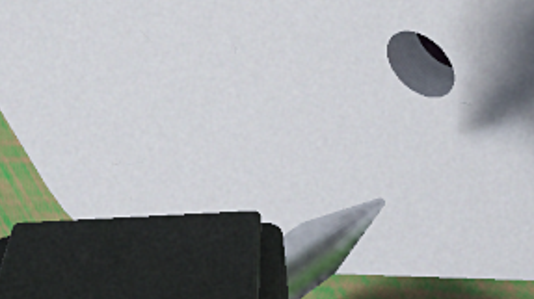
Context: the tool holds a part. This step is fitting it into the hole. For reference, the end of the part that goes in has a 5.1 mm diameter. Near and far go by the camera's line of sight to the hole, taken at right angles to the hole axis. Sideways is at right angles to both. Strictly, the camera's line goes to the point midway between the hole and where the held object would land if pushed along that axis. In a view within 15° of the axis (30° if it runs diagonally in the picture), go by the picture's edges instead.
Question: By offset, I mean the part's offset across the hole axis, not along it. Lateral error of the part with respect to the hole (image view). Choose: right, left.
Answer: Right
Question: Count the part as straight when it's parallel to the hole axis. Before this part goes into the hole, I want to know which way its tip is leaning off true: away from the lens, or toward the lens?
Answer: Toward the lens
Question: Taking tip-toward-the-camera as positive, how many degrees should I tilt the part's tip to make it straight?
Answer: -7 degrees
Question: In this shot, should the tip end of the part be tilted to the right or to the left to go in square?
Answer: It should be tilted to the left.
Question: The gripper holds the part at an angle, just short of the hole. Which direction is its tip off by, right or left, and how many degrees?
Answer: Right, 11 degrees
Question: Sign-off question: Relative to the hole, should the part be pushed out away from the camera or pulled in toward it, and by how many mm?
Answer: In toward the camera, 9.1 mm
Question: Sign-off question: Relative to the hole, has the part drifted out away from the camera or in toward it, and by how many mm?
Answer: Out away from the camera, 9.1 mm
